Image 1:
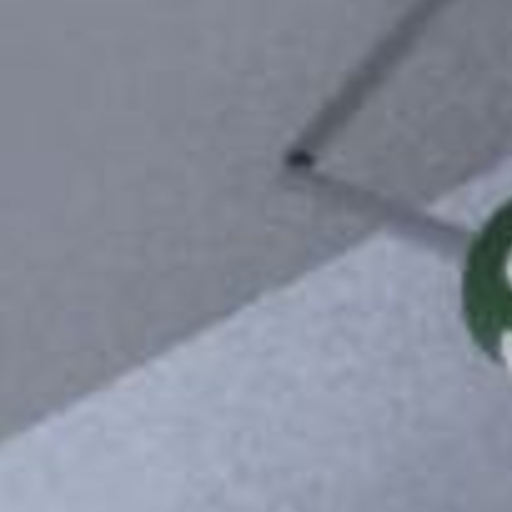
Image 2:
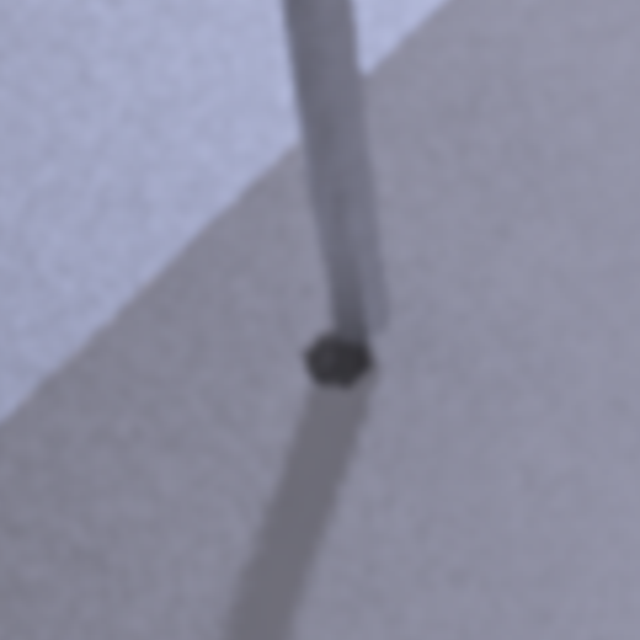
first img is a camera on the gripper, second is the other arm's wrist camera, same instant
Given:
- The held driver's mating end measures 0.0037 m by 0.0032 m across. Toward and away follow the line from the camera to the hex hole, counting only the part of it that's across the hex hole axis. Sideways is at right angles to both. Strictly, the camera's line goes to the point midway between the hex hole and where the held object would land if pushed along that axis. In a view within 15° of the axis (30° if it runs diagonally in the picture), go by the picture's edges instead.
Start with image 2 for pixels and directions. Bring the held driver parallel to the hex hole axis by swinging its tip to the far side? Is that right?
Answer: no
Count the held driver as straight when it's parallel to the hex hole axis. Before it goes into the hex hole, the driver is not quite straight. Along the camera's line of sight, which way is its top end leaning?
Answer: Toward the camera
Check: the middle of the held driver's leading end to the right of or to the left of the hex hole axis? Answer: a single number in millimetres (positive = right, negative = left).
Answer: 1.6
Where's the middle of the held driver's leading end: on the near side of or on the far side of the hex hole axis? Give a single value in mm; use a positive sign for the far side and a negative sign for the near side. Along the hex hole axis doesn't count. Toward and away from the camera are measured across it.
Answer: 1.5
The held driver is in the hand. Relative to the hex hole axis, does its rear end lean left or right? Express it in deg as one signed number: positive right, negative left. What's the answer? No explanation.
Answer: -0.6
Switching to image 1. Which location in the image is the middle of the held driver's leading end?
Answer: [289, 177]
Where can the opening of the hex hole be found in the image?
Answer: [300, 166]
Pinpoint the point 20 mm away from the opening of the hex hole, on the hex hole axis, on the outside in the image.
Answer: [380, 208]
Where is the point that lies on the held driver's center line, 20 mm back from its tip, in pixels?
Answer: [374, 212]
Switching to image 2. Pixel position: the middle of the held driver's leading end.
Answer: [360, 321]
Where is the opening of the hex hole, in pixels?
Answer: [337, 358]
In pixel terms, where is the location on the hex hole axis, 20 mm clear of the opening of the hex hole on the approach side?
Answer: [311, 148]
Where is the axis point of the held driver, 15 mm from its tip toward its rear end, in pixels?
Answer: [340, 177]
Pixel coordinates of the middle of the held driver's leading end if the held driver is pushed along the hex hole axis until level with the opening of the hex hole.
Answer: [361, 334]
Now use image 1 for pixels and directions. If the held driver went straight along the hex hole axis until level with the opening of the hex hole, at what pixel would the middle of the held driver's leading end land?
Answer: [284, 175]
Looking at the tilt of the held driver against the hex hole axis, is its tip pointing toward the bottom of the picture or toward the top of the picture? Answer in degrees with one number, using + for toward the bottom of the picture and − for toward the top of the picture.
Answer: 3.2
